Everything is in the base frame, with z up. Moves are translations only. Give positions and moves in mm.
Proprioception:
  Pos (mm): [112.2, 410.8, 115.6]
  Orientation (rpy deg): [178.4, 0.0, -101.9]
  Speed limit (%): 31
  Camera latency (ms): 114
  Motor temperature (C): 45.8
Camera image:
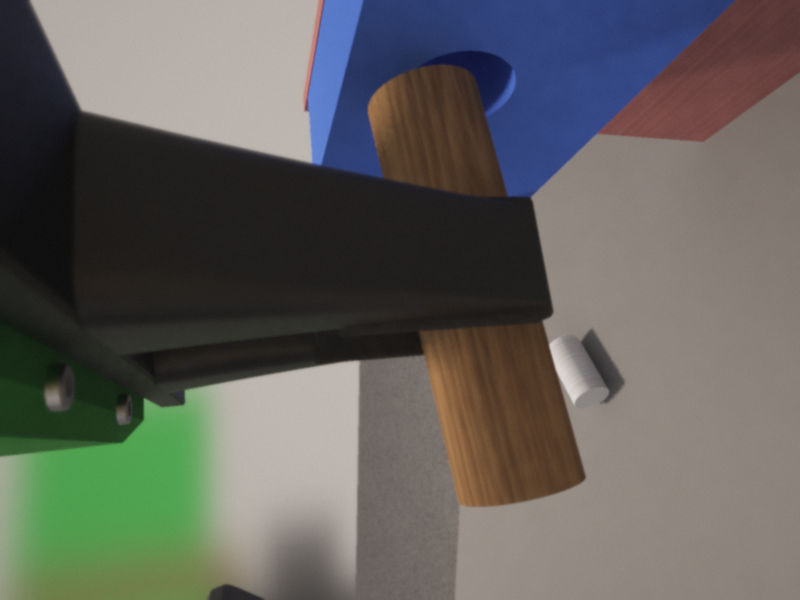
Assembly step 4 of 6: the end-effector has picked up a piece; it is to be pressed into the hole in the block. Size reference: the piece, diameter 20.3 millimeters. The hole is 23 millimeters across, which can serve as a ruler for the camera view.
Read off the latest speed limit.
31%
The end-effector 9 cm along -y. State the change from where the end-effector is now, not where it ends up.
[0.0, -90.0, 0.0]
